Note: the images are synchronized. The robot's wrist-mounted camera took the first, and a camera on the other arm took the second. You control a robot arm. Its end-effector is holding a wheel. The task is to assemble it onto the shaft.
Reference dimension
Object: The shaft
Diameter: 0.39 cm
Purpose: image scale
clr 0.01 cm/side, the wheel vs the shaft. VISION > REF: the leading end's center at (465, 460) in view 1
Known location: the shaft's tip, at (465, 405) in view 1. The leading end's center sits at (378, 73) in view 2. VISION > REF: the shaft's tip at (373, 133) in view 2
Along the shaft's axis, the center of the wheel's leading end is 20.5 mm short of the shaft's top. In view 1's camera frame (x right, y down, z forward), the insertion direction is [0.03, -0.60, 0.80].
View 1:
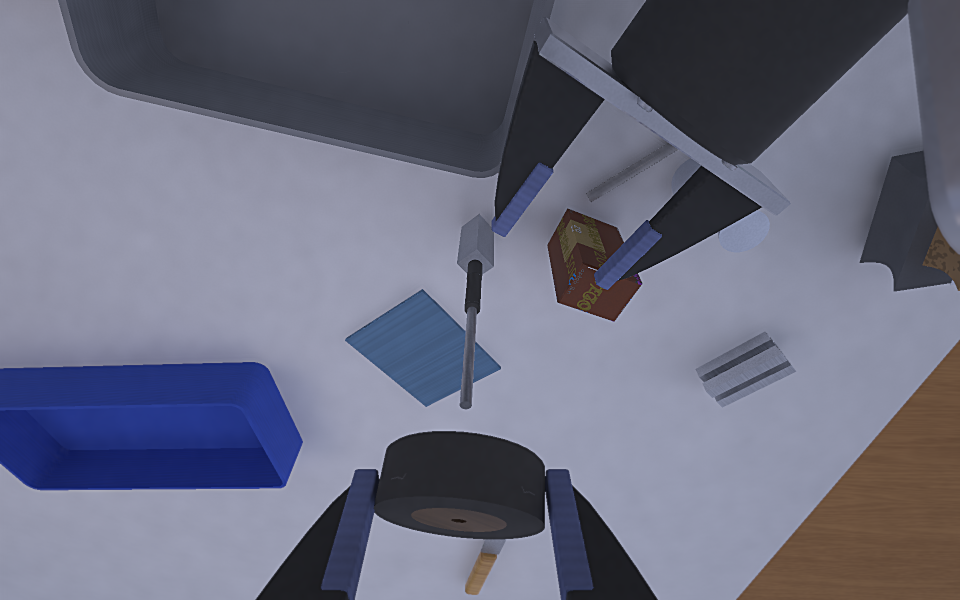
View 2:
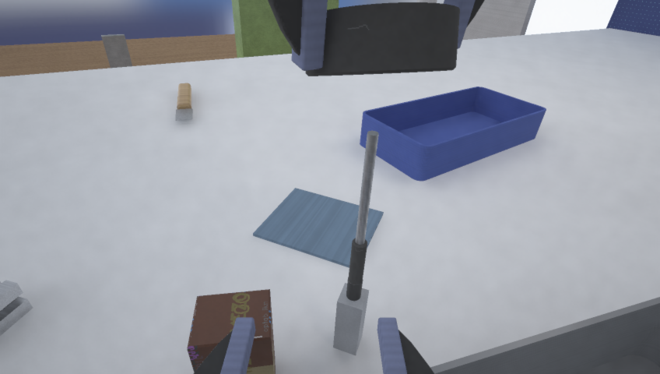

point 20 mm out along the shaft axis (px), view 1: (461, 459)
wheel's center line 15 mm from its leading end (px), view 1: (459, 517)
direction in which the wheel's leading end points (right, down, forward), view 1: [0.09, -0.79, 0.61]
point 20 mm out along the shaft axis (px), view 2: (380, 74)
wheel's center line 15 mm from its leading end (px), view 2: (378, 20)
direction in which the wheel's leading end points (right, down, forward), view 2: [0.04, 0.95, 0.31]
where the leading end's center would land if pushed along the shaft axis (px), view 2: (371, 133)
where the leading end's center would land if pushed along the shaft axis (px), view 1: (468, 404)
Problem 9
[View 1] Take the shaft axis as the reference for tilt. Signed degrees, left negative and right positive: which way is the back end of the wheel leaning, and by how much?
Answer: -2°
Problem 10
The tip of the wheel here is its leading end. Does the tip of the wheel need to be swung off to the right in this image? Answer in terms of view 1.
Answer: No.
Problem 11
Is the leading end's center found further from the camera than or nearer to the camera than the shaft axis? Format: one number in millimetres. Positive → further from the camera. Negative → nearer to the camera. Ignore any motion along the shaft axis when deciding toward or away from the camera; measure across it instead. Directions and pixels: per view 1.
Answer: -0.4
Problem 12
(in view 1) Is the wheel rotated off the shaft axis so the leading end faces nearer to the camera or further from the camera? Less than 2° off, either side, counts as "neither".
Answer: nearer
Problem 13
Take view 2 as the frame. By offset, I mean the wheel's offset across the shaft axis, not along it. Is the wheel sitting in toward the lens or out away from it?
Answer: in
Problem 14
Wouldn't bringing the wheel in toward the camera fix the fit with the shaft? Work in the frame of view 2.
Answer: No
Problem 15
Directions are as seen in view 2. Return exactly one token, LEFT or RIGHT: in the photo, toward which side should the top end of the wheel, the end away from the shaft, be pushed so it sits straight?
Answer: RIGHT
